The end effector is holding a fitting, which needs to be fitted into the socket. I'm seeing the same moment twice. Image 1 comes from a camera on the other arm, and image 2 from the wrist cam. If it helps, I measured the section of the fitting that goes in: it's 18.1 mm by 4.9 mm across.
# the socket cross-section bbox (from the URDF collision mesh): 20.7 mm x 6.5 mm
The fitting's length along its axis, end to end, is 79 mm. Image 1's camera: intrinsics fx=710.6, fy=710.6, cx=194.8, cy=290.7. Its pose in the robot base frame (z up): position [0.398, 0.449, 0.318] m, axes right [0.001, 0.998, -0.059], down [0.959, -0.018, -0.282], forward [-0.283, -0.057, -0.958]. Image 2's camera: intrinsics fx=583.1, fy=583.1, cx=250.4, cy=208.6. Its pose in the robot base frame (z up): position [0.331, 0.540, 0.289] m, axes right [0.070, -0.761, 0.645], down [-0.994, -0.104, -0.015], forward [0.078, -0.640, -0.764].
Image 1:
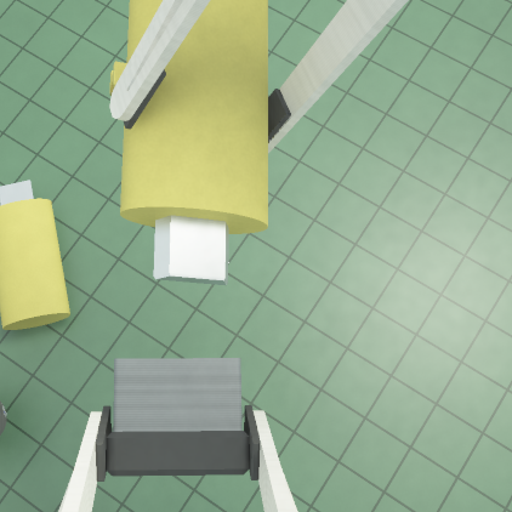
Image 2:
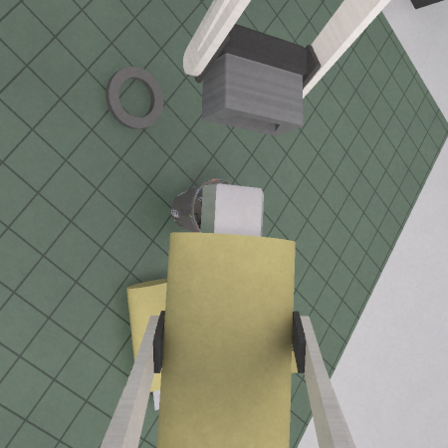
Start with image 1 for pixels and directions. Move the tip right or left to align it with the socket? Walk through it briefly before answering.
Tip at (194, 280), socket at (177, 360)
Gap along the axis ≈ 18.6 mm
Pushed straight in, it lands at (194, 361)
Its miss has a component of 17.2 px right
Scale that way ≈ 4.48 px/mm
Offset = 17.2 / 4.48 = 3.8 mm
Answer: Left
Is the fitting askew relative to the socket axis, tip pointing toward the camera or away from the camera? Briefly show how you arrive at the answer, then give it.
Tip at (194, 280)
50 mm back along its center line: (198, 81)
If it were straight, that would be at (192, 77)
The difference has a component of 3.2 px away from the camera
At about 1.93 px/mm, that's 3.2 / 1.93 = 1.7 mm
Its rear end leans asin(1.7 / 50) = 2° that way, so its tip points toward the camera
Answer: Toward
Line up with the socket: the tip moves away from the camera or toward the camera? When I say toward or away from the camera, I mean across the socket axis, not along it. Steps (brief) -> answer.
Image 1: tip at (194, 280), socket at (177, 360)
Image 2: tip at (236, 187), socket at (253, 123)
Let g be the gap along the axis, d the offset away from image 1's camera, and s the offset to the right in image 1
s ≈ 3.9 mm
In image 1 it looks 18.4 mm out along the axis: 1.0 g - 0.08 d = 18.4
In image 2 it looks -4.6 mm across the axis (right is positive): -0.6 d - 0.8 s = -4.6
Solving: g = 18.6 mm, d = 2.5 mm
Answer: Toward
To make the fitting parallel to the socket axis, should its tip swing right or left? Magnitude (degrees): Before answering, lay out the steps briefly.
Tip at (194, 280)
50 mm back along its center line: (198, 81)
If it were straight, that would be at (192, 77)
The difference has a component of 5.7 px right
At about 4.11 px/mm, that's 5.7 / 4.11 = 1.4 mm
Its rear end leans asin(1.4 / 50) = 2° that way, so its tip points left
Answer: 2° right
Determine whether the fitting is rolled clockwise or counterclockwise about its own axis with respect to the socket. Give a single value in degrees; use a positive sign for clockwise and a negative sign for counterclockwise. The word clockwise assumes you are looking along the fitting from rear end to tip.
-15
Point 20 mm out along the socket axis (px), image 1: (177, 272)
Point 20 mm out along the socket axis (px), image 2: (253, 192)
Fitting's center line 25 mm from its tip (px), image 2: (232, 277)
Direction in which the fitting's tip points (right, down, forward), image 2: [0.04, -0.99, 0.15]
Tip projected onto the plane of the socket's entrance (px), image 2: (237, 122)
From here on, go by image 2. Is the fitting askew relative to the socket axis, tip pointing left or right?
Right
